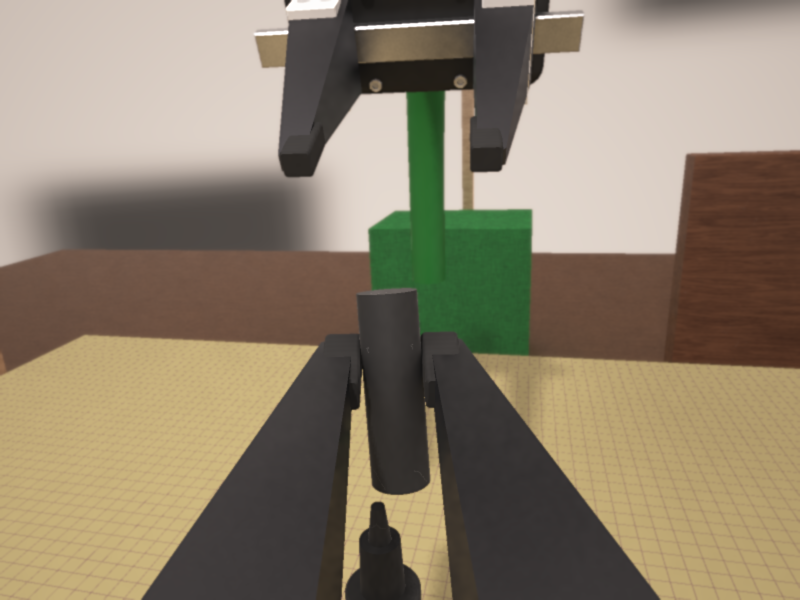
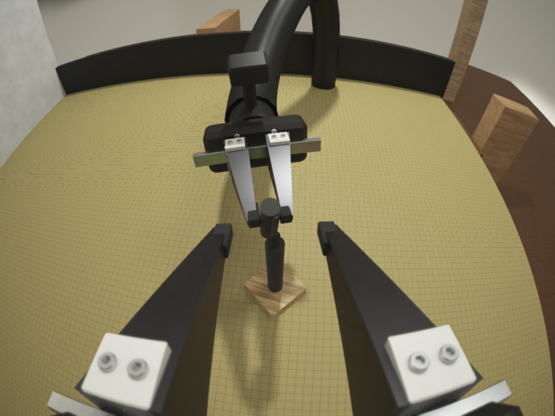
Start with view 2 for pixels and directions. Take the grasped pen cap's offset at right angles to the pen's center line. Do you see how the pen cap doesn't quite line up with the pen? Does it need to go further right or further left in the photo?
It needs to go further right.
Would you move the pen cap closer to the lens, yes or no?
No
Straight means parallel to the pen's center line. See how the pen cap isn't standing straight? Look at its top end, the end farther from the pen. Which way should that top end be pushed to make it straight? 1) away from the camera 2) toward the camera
1
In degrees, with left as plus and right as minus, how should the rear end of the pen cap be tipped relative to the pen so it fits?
+3°
